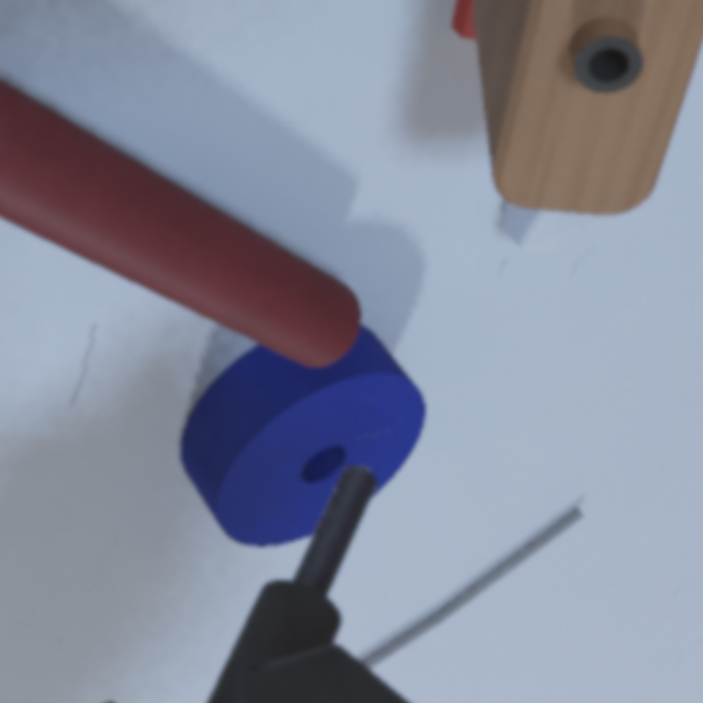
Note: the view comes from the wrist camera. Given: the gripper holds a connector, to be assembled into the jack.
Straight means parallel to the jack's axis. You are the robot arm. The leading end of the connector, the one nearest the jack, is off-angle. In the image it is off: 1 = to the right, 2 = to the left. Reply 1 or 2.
1
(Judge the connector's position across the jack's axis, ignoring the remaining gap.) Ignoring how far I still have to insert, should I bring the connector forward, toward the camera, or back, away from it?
I should bring it forward.
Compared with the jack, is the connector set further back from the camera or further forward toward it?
Further back
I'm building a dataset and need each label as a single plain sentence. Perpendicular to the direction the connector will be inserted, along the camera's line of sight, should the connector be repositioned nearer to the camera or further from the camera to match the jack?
It should be repositioned nearer to the camera.
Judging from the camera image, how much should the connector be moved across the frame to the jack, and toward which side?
31 mm toward the right
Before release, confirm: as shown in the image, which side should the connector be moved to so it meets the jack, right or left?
Right
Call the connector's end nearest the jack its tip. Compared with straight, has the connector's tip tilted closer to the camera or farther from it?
Farther from the camera.
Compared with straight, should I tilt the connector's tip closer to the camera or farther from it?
Closer to the camera.
